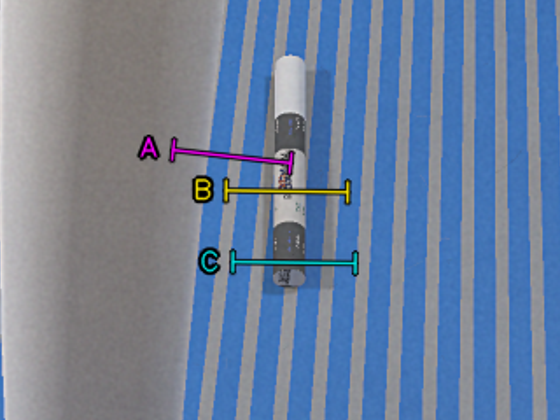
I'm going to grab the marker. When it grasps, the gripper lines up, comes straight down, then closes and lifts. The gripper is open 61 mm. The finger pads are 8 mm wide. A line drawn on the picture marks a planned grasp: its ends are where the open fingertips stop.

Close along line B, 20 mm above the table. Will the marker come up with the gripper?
No.
